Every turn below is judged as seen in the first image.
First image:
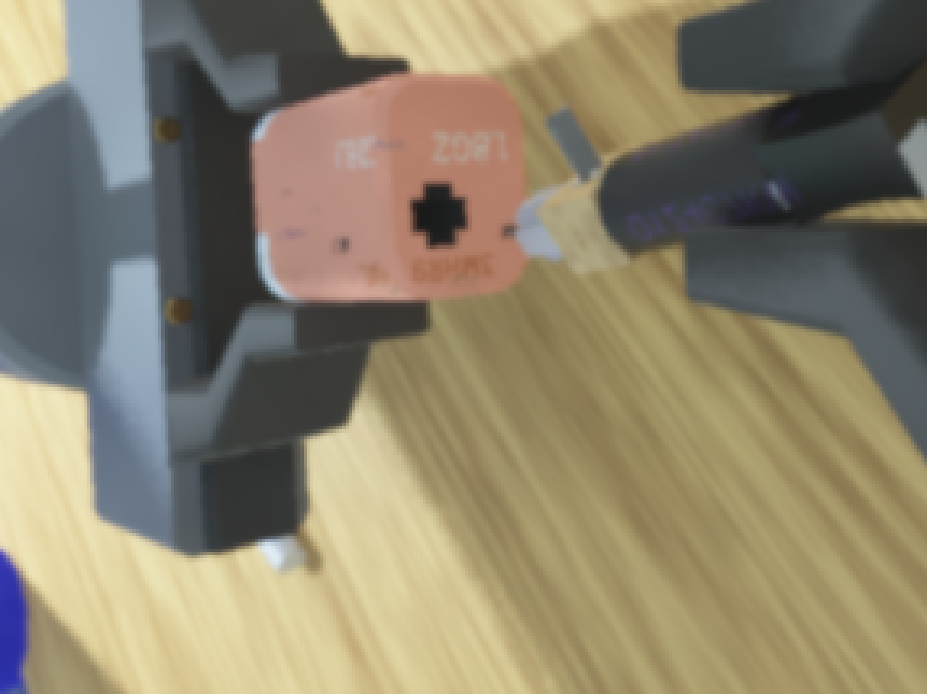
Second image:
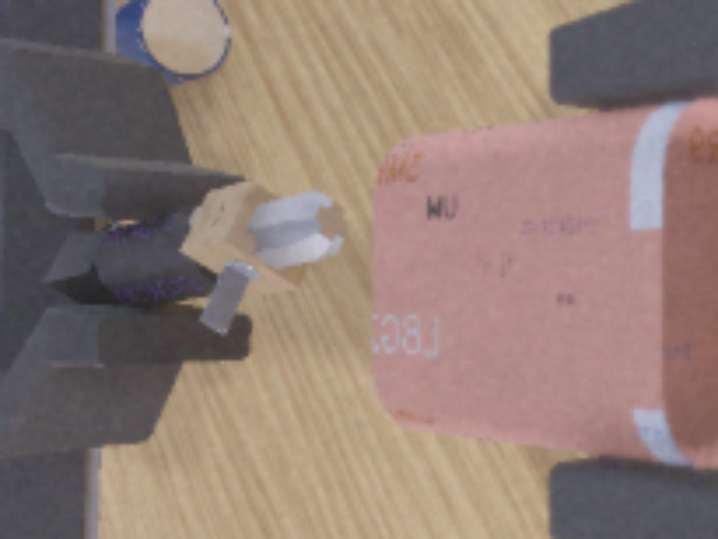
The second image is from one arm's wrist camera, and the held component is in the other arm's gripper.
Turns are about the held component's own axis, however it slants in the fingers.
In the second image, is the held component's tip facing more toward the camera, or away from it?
Toward
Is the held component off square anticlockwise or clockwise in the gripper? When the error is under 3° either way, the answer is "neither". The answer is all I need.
Anticlockwise
